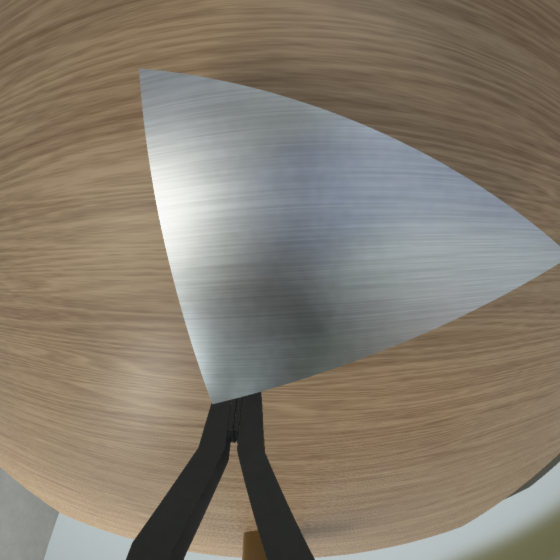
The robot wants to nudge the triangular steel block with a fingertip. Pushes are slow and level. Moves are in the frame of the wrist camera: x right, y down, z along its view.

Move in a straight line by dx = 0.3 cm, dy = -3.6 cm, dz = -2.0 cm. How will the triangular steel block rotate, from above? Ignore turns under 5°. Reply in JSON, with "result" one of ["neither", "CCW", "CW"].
{"result": "CW"}

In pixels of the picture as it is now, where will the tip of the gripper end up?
(238, 307)

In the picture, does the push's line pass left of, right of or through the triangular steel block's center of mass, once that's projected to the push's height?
Left of it
